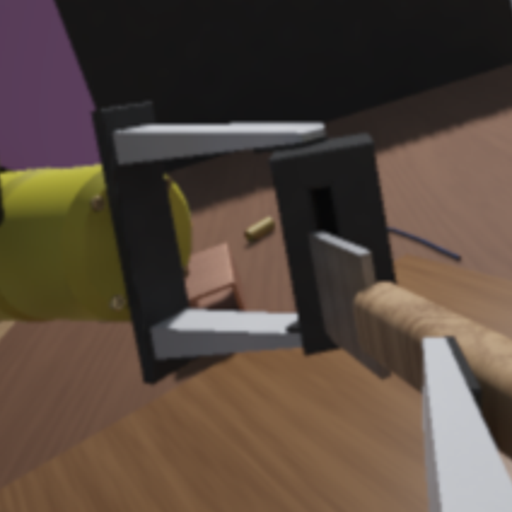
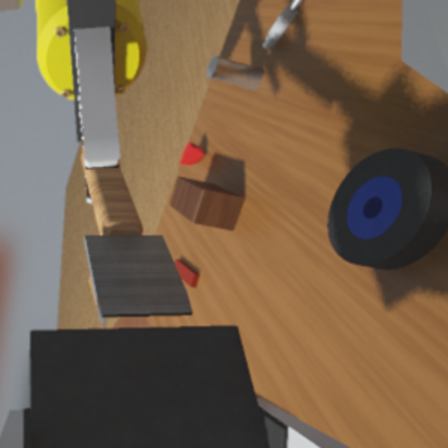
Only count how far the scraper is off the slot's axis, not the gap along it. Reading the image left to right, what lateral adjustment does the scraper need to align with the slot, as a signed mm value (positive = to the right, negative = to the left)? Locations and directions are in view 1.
+2.7 mm
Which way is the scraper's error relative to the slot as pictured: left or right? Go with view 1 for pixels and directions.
Left
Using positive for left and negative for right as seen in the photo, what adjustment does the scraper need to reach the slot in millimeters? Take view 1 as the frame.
-2.7 mm
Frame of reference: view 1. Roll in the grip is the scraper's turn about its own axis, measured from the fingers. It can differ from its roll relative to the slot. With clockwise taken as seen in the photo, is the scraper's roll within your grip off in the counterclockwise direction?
Yes
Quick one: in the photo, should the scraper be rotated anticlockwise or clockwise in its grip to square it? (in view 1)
It should be rotated clockwise in its grip.
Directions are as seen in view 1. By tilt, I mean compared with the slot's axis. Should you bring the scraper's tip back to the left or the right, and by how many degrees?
The right, 20°
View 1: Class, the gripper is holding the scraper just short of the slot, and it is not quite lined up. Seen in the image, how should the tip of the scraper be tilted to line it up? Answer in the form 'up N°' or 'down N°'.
up 4°
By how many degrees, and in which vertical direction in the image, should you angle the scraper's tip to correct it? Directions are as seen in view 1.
4° up
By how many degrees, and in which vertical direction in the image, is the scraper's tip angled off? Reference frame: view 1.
4° down
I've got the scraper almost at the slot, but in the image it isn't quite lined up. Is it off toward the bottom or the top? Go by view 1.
bottom
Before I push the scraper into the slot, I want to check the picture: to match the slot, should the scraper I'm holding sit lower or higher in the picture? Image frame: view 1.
higher
